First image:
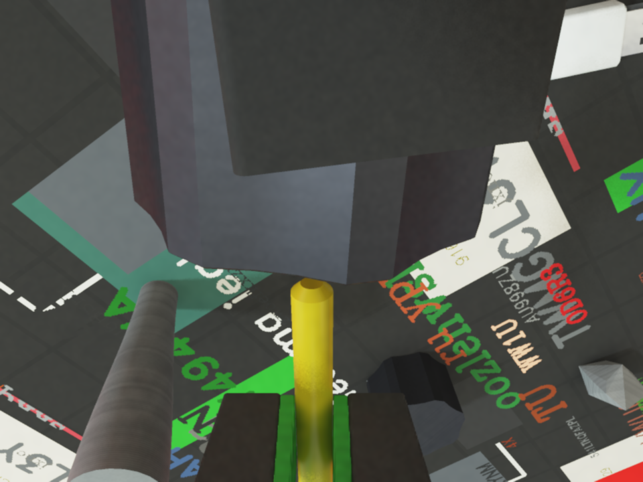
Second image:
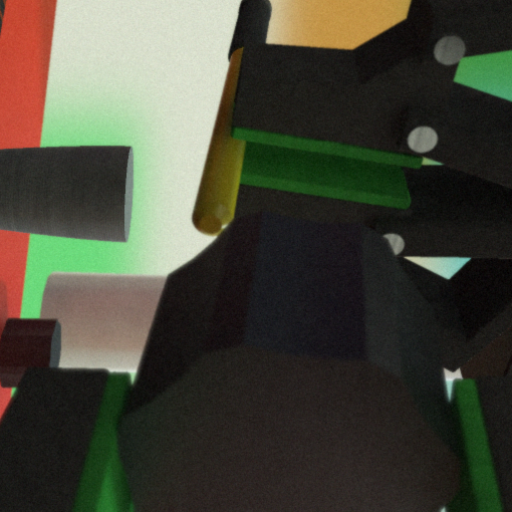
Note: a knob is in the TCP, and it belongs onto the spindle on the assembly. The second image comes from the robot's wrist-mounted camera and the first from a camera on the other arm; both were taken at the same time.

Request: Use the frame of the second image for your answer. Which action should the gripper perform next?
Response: Swing the knob's tail end 3.1° away from the viewer, pivoting on its leading end. Move the knob 1.2 cm to the left and 0.1 cm toward the viewer. Then slide it straight on.
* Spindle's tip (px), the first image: (311, 282)
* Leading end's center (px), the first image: (309, 197)
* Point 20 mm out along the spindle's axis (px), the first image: (309, 140)
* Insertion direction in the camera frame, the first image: [0.01, 0.87, 0.49]
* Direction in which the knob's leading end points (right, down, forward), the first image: [-0.05, 0.88, 0.47]
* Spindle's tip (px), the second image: (210, 224)
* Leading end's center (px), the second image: (295, 326)
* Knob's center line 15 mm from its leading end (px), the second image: (289, 416)
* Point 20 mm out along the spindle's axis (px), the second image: (191, 320)
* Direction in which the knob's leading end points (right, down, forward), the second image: [0.05, -0.44, 0.90]
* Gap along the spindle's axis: 1.8 cm
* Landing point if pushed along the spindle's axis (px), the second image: (299, 239)
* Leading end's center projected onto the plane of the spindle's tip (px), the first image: (311, 342)
